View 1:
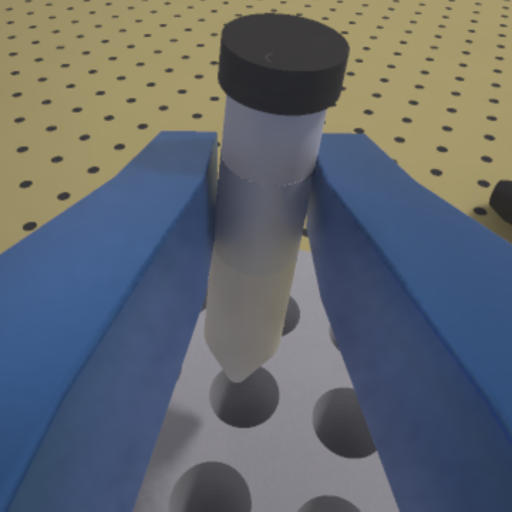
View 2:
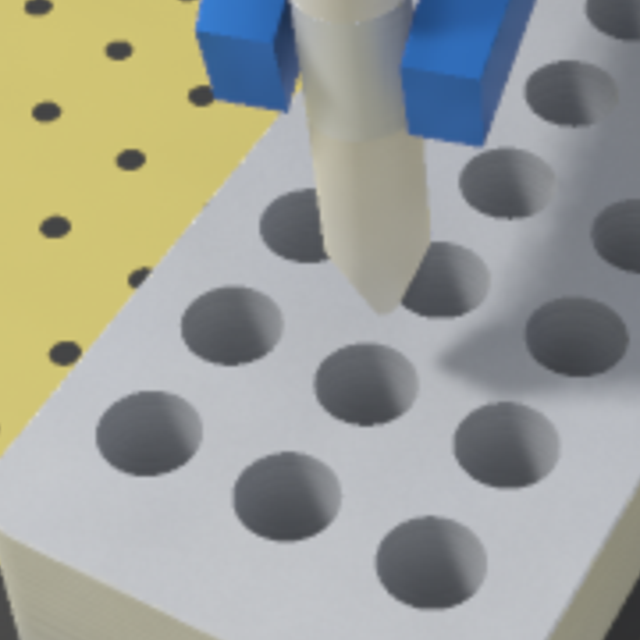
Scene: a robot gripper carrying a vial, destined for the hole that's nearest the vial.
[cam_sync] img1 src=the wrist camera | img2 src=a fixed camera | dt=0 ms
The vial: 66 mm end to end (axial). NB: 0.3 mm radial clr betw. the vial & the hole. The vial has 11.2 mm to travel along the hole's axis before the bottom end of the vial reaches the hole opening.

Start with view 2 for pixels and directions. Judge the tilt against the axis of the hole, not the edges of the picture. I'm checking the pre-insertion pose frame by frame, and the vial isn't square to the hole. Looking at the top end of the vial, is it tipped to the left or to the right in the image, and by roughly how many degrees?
To the left, about 5°
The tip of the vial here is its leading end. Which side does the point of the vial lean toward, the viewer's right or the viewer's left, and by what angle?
The viewer's right, 5°
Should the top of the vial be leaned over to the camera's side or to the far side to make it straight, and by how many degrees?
To the camera's side, 4 degrees.
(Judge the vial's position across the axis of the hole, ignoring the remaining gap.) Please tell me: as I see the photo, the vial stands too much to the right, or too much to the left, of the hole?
Too much to the right
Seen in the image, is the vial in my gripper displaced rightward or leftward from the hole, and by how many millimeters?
Rightward, 2.2 mm
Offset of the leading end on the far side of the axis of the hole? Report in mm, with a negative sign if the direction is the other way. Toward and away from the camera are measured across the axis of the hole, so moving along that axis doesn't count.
+3.5
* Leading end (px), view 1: (236, 374)
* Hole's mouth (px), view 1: (244, 393)
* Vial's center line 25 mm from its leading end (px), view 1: (250, 275)
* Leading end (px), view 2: (384, 305)
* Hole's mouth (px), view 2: (366, 383)
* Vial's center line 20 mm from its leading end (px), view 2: (371, 185)
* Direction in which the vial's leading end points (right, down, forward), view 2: [0.08, 0.63, 0.77]
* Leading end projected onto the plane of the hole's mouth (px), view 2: (384, 362)
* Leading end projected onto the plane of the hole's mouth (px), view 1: (236, 413)
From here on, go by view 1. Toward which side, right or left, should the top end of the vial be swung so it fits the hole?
left
